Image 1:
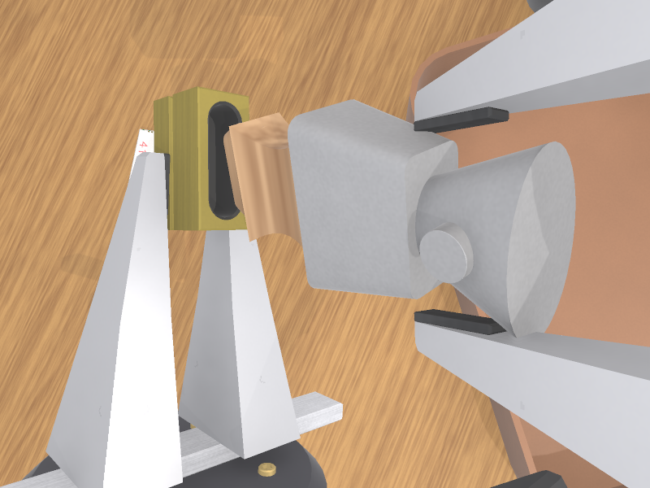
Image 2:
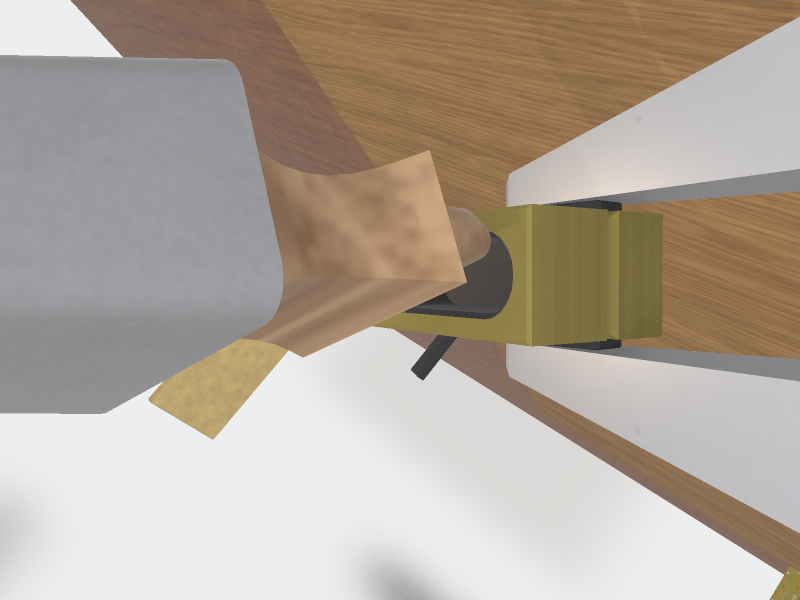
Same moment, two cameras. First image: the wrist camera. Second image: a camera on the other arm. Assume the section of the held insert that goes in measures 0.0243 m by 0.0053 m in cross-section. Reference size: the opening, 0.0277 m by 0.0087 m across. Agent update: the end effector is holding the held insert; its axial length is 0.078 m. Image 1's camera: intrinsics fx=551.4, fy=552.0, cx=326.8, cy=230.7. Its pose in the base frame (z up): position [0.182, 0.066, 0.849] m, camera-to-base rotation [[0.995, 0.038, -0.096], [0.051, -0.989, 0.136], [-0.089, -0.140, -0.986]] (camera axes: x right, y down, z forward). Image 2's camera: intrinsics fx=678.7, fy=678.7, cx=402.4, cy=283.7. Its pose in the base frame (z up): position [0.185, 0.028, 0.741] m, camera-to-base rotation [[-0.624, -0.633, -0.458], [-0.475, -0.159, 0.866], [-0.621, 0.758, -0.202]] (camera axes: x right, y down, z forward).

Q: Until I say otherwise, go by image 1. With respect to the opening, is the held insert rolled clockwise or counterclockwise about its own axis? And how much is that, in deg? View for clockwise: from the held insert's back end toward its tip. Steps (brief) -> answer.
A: Across its tip, its midline runs from (229, 131) to (243, 207)
Matched to the opening, that would run from (241, 130) to (231, 209)
So it's rolled about 20° counterclockwise
Final answer: 20° counterclockwise
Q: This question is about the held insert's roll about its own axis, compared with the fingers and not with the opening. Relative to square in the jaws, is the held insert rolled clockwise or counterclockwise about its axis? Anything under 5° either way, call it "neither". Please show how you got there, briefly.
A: Across its tip, its midline runs from (229, 131) to (243, 207)
Square in the fingers, that would run from (241, 130) to (232, 209)
So it's rolled about 20° counterclockwise
Final answer: counterclockwise
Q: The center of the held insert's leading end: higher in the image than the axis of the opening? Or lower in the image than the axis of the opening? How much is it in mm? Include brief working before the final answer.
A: Tip at (236, 170), opening at (225, 160)
Gap along the axis ≈ 2.7 mm
Pushed straight in, it lands at (230, 171)
Its miss has a component of 11.1 px down in the image
Scale that way ≈ 4.1 px/mm
Offset = 11.1 / 4.1 = 2.7 mm
Final answer: 2.7 mm lower
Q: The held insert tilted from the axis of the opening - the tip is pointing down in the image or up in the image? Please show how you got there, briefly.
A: Tip at (236, 170)
50 mm back along its center line: (394, 211)
If it were straight, that would be at (400, 151)
The difference has a component of 58.5 px down in the image
At about 5.56 px/mm, that's 58.5 / 5.56 = 10.5 mm
Its back end leans asin(10.5 / 50) = 12° that way, so its tip points up in the image
Final answer: up
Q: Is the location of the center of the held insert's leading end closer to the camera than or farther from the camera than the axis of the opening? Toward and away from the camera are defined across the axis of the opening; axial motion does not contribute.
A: farther
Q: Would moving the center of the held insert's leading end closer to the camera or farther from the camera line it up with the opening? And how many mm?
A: 0.8 mm closer
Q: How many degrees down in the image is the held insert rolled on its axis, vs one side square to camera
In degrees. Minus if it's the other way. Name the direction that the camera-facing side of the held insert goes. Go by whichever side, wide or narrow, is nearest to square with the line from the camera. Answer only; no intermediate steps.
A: 28
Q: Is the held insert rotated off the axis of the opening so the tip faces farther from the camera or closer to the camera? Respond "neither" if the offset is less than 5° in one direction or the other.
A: neither
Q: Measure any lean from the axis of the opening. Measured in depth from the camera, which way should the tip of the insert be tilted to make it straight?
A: Toward the camera
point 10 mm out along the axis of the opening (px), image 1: (250, 157)
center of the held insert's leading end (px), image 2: (429, 265)
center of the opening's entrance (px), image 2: (435, 275)
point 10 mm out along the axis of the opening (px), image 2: (366, 275)
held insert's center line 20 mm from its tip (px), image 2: (293, 263)
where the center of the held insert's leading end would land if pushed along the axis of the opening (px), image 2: (447, 265)
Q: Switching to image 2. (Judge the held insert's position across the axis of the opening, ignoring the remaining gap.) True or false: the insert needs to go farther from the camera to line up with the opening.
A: True
